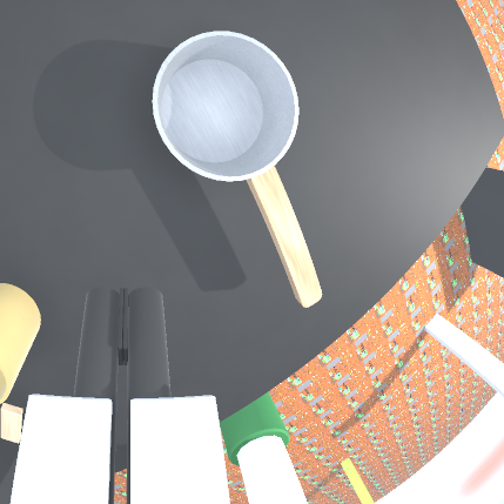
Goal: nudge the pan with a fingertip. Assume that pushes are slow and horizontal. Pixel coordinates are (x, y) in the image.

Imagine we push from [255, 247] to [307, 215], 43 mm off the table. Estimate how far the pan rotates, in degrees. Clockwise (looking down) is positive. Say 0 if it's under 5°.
-24
